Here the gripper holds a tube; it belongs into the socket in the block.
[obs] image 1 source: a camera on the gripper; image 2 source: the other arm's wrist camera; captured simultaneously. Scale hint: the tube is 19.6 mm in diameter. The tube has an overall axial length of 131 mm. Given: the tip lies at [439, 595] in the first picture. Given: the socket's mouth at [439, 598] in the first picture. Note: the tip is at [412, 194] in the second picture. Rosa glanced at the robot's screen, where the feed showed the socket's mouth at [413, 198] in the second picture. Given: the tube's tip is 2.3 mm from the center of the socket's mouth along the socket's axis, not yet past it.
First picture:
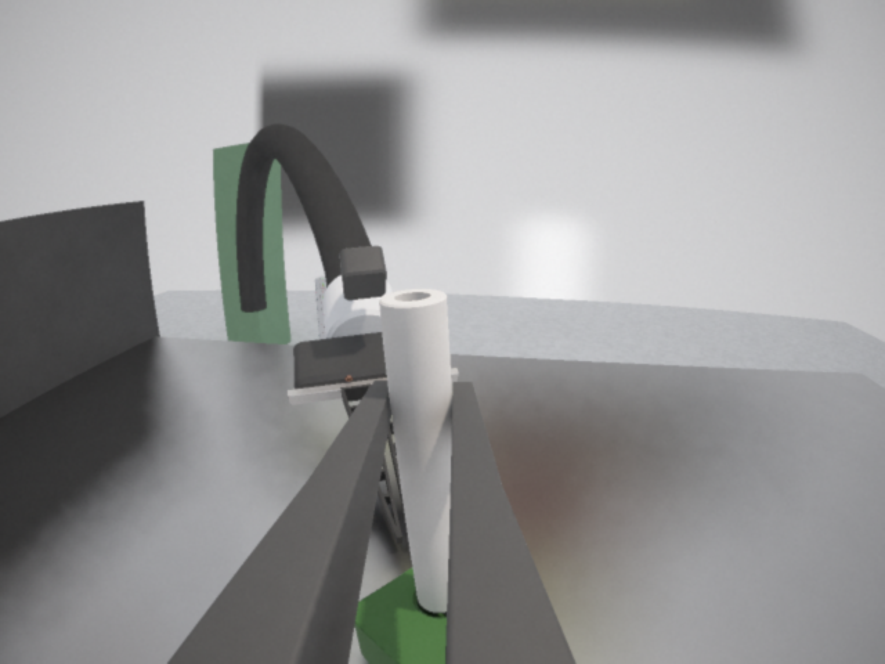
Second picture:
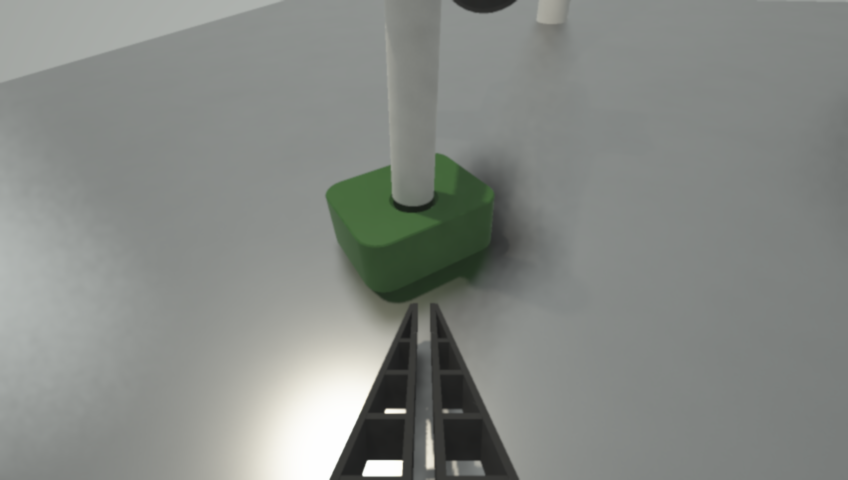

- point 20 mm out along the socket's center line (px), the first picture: [439, 568]
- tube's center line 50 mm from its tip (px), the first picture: [431, 513]
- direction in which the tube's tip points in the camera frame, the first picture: [0.06, 0.94, 0.34]
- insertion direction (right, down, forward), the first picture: [0.00, 0.95, 0.32]
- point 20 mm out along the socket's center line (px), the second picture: [410, 160]
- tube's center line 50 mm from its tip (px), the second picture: [412, 86]
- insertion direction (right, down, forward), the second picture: [0.05, 0.76, 0.65]
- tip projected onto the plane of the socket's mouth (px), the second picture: [413, 198]
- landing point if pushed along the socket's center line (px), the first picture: [439, 598]

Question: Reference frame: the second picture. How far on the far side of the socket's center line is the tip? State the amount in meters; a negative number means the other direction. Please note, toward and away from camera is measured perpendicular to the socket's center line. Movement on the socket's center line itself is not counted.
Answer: 0.000

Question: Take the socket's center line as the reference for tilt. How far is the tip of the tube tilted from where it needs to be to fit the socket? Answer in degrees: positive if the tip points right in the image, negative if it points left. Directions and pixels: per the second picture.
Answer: -4°

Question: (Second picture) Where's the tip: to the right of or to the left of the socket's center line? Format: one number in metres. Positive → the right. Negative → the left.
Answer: 0.000
